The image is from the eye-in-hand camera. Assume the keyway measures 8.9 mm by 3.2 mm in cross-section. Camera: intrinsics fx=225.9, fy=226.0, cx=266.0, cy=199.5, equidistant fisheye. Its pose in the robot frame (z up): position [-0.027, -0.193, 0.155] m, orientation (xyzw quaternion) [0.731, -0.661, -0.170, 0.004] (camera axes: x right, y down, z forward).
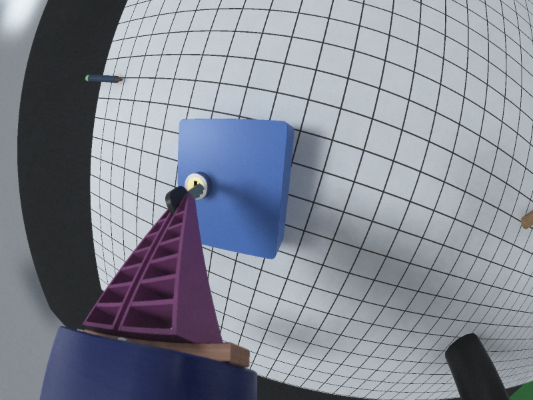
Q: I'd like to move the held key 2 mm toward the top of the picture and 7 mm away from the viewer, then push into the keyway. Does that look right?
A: Not yet. Tilt the held key's back end 8° toward the top of the picture and 3° away from the viewer, pivoting on its tip. Roll it 26° clockwise, as seen from its back end. Then make that move, and slide it straight in.
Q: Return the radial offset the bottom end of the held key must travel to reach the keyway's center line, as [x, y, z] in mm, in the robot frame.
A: [-0.6, 7.9, 0.0]
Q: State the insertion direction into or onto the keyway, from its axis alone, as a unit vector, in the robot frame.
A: [0.00, 0.00, -1.00]
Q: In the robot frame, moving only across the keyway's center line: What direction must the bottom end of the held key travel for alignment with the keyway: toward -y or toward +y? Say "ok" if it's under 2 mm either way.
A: +y
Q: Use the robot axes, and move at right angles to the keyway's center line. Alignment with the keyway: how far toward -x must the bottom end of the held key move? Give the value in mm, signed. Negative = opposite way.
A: +1
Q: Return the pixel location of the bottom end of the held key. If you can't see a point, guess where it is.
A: [202, 188]
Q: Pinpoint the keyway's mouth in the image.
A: [195, 186]
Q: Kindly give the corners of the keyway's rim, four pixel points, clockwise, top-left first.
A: [193, 180], [197, 181], [197, 193], [193, 192]
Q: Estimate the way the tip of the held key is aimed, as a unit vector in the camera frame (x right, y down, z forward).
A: [0.15, -0.35, 0.92]
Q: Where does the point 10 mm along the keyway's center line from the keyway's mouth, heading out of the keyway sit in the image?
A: [188, 189]
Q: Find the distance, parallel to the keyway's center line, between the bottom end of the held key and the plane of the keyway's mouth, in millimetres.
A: 3 mm
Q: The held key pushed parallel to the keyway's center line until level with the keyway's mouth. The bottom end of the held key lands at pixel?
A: [204, 187]
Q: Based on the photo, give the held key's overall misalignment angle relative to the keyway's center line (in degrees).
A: 9°
